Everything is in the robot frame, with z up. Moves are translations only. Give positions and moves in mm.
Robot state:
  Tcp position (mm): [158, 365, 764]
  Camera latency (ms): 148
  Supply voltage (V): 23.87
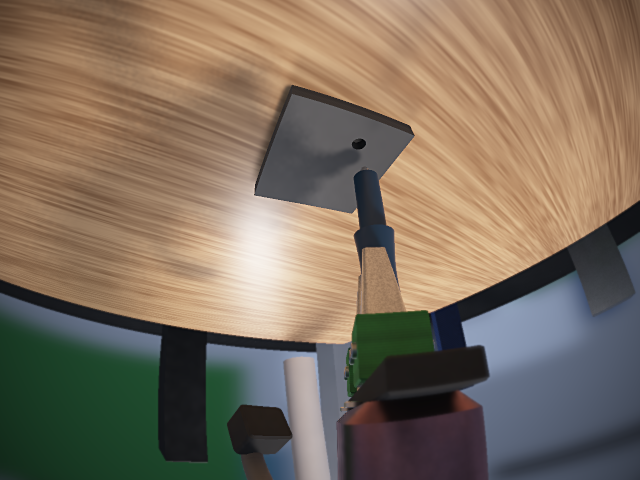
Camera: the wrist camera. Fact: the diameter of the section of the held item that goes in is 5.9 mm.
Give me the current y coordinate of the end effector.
365
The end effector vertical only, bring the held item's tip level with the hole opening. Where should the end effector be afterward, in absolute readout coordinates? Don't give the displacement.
[158, 365, 754]
